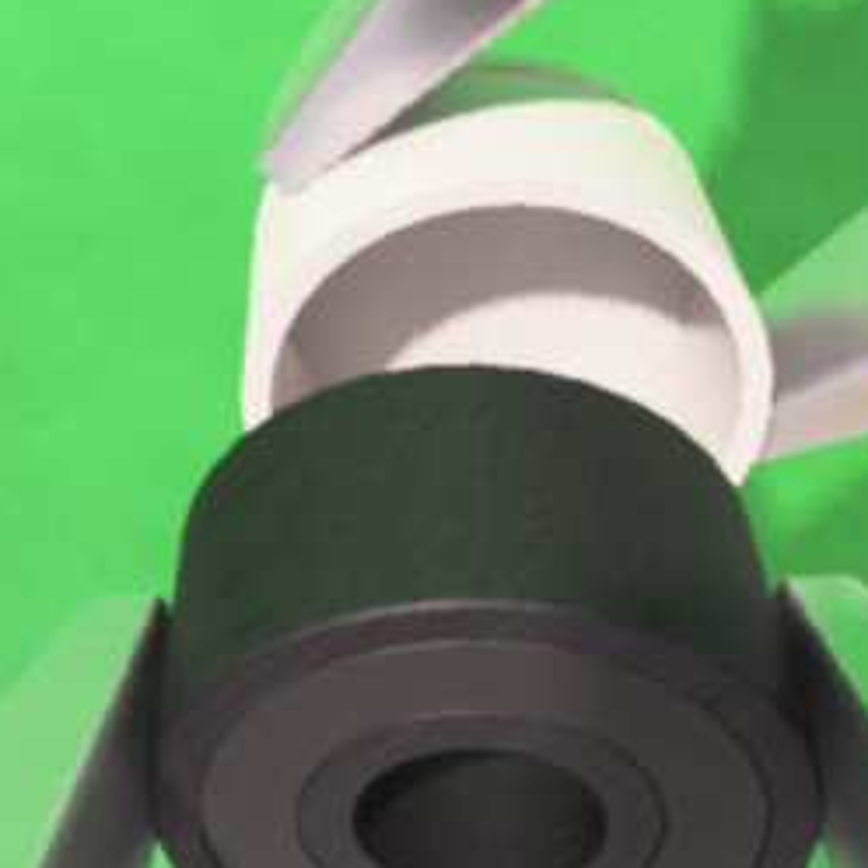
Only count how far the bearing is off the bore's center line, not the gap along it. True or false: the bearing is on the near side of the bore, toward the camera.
True
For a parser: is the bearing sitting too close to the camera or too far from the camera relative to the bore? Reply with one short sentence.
It is too close to the camera.
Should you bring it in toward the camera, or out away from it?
Out away from it
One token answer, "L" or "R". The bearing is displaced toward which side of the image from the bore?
L
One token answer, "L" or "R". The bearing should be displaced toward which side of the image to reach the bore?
R
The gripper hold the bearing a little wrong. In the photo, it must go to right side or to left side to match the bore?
Right side
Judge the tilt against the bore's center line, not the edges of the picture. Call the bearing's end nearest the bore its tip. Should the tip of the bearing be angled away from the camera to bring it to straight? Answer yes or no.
yes
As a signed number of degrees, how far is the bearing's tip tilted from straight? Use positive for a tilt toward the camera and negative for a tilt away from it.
+5.4°
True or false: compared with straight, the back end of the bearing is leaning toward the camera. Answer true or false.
false
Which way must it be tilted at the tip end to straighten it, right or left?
left
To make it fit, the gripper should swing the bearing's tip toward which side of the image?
Left
